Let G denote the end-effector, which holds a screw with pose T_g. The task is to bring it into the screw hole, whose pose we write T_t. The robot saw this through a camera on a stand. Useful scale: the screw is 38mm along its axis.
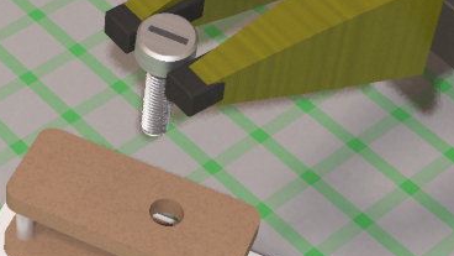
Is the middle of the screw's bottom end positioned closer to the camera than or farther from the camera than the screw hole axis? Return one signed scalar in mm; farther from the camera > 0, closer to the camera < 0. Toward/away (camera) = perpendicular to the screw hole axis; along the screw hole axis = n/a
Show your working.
Tip at (154,125), screw hole at (166,212)
Gap along the axis ≈ 26.6 mm
Pushed straight in, it lands at (145,189)
Its miss has a component of 18.9 px farther from the camera
Scale that way ≈ 2.84 px/mm
Offset = 18.9 / 2.84 = 6.7 mm
=> 6.7

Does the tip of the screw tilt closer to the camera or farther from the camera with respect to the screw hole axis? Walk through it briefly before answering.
If it were straight, the screw would be seen about 42° from end-on
It's seen about 36° from end-on
Its top leans 42 - 36 = 6° closer to the camera, so its tip points farther from the camera
=> Farther

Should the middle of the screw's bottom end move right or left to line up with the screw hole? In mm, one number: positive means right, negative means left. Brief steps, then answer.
Tip at (154,125), screw hole at (166,212)
Gap along the axis ≈ 26.6 mm
Pushed straight in, it lands at (145,189)
Its miss has a component of 24.7 px left
Scale that way ≈ 3.68 px/mm
Offset = 24.7 / 3.68 = 6.7 mm
=> 6.7

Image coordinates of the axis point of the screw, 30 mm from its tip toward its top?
(164,54)

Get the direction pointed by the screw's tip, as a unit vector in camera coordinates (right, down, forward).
[0.01, 0.67, 0.74]

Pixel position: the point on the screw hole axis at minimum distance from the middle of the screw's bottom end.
(176,148)

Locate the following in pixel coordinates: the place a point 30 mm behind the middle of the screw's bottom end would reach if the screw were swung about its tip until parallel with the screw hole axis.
(165,45)
